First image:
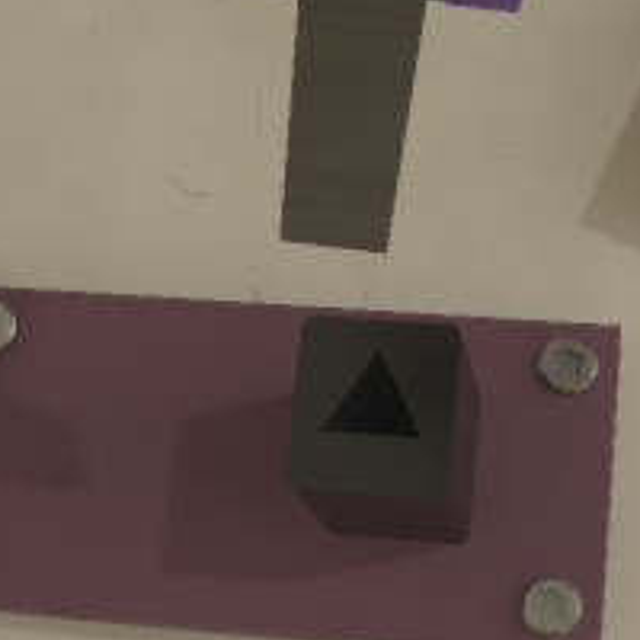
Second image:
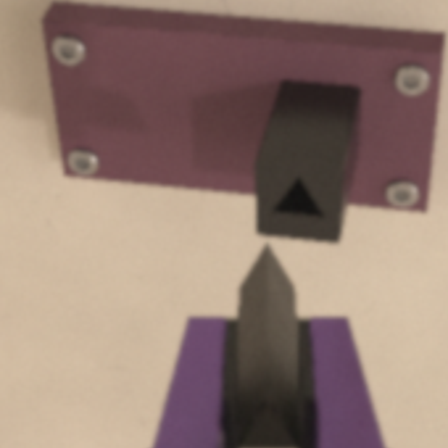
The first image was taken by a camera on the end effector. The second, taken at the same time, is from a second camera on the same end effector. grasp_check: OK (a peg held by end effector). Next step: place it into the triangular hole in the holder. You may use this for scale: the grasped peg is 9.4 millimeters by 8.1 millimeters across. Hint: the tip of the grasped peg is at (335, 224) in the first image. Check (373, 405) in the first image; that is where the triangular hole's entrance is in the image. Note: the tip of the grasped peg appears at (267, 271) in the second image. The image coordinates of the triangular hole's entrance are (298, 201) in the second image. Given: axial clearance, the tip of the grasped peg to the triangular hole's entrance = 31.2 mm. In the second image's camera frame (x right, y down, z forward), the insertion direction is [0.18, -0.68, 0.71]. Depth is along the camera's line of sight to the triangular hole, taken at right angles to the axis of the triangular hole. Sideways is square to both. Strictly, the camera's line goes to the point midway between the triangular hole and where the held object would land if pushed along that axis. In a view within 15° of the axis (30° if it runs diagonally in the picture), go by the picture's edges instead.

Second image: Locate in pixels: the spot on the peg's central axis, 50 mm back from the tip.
(268, 419)
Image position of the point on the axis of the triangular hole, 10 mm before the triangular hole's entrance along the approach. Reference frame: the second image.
(289, 234)
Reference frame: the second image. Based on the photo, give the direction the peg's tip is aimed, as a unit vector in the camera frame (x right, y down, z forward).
[0.00, -0.43, 0.90]
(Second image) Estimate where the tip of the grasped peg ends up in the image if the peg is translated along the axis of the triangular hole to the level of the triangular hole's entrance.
(297, 162)
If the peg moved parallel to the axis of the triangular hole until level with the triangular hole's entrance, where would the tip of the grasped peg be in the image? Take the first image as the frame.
(378, 320)
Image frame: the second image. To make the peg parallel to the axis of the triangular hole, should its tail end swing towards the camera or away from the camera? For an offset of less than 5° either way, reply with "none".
away
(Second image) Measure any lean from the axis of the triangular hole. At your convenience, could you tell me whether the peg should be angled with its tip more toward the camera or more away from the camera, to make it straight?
Toward
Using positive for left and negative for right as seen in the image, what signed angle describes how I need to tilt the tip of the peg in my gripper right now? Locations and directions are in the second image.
-6.1°
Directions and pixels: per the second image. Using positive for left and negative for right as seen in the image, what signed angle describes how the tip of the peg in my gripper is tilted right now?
6.1°
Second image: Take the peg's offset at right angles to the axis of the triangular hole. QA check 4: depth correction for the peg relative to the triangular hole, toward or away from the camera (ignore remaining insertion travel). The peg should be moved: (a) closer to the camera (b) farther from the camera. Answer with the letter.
b
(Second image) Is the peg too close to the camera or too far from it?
Too close
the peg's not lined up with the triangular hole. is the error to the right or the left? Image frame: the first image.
to the right
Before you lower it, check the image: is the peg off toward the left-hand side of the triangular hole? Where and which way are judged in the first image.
No
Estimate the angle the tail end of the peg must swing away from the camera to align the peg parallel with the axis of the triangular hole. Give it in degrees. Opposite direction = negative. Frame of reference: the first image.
-10.6
